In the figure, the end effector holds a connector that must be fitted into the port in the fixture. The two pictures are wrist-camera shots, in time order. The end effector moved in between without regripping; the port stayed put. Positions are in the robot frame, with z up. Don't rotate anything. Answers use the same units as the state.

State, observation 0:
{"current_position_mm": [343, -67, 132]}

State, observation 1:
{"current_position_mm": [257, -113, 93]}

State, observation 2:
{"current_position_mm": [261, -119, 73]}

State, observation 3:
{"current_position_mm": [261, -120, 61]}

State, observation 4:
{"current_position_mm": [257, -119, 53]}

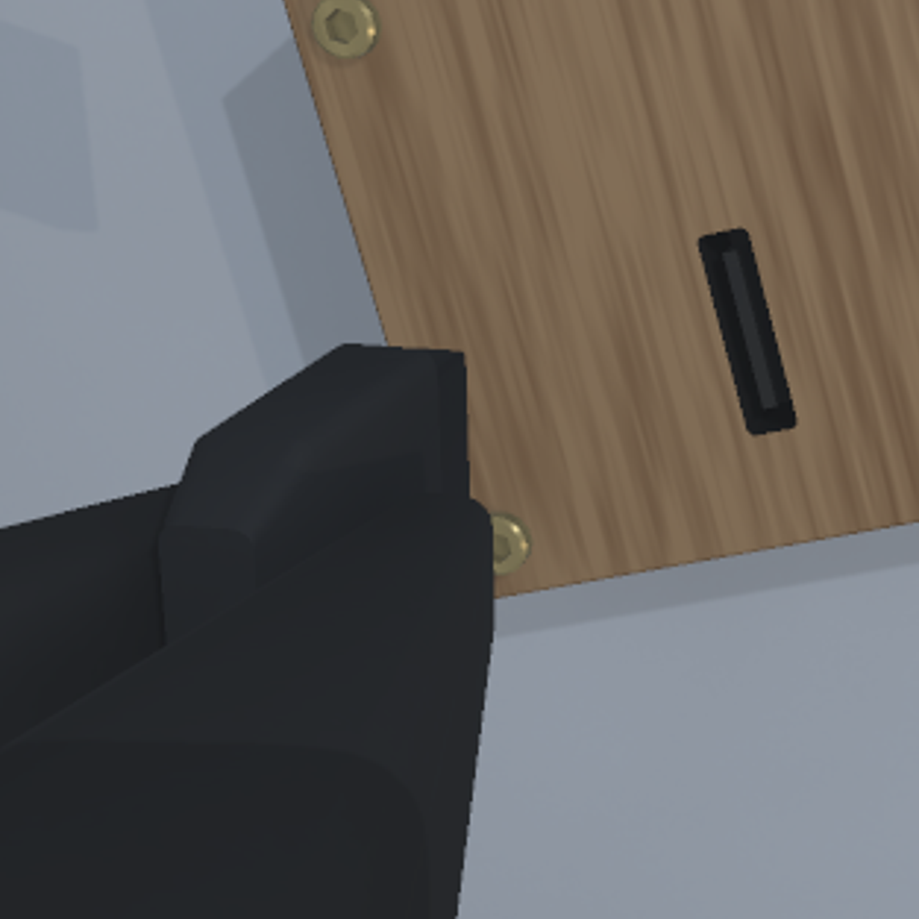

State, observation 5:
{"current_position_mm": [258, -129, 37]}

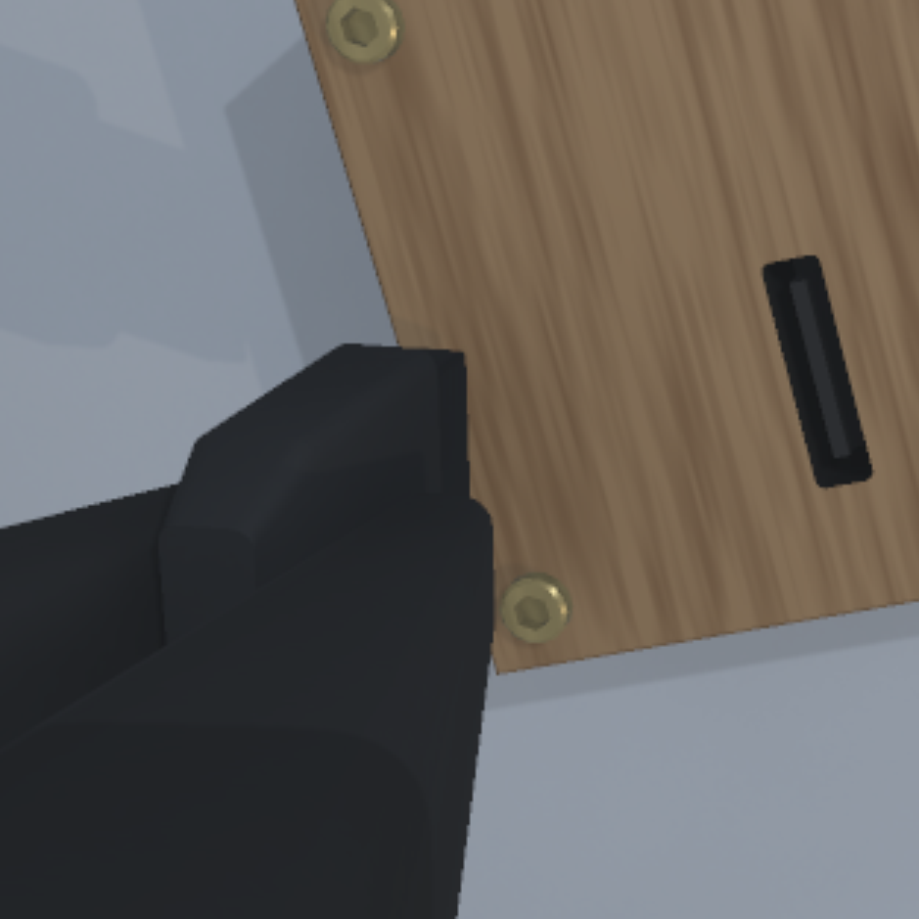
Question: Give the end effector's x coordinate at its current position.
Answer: 258 mm
